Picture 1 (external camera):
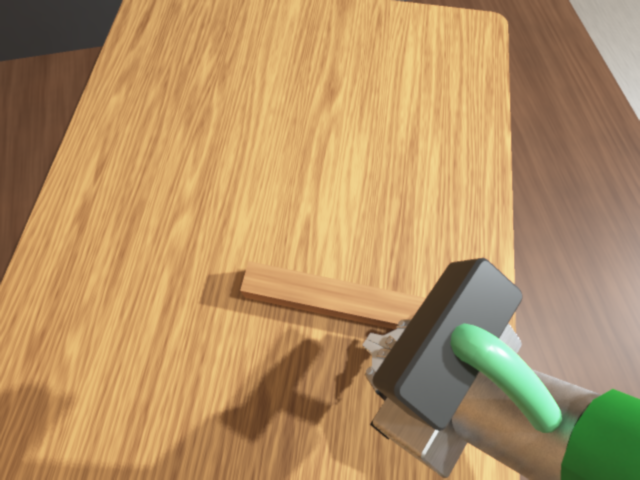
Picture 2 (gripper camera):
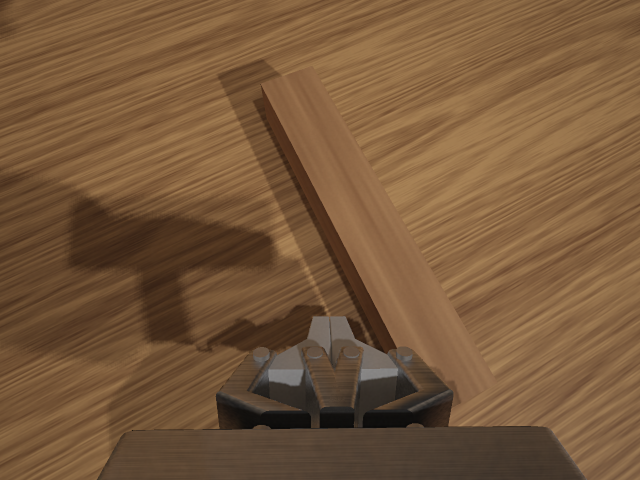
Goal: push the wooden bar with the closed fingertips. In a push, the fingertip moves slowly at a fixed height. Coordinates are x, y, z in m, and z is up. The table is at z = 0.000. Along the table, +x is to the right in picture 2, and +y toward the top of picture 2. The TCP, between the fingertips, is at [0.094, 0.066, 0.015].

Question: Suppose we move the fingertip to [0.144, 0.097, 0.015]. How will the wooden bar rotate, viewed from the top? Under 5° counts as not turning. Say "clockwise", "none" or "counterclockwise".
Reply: counterclockwise

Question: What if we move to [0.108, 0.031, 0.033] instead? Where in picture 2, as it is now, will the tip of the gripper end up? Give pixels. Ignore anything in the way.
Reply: [384, 468]

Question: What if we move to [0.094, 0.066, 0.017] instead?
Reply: [328, 342]

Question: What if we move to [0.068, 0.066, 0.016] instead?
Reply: [255, 342]
